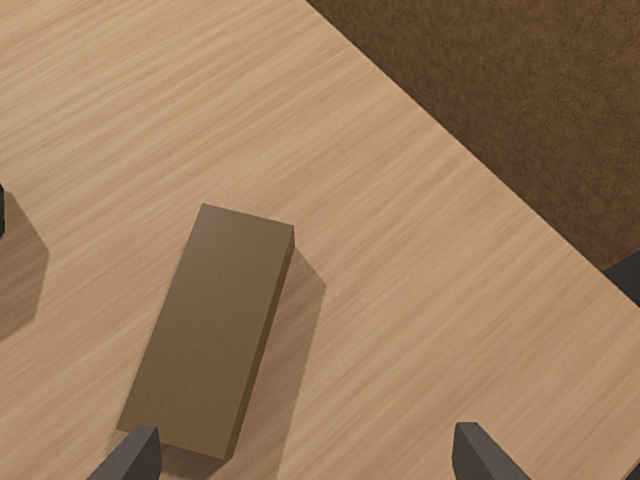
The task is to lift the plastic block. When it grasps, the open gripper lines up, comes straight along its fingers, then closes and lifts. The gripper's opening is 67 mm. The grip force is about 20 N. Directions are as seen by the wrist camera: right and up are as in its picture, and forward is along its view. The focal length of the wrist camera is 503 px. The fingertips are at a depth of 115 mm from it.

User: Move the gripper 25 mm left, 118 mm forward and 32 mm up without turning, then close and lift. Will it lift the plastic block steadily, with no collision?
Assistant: No.

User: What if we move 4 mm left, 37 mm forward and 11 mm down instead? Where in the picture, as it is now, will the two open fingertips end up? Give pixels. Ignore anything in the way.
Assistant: (187, 431) and (409, 428)

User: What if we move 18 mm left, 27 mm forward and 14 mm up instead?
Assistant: (124, 355) and (363, 353)

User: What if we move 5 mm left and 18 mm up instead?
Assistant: (140, 365) and (433, 362)

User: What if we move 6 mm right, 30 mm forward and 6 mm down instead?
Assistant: (212, 425) and (445, 422)

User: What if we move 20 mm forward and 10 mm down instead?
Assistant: (184, 453) and (433, 450)

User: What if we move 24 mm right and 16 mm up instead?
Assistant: (266, 373) and (557, 370)
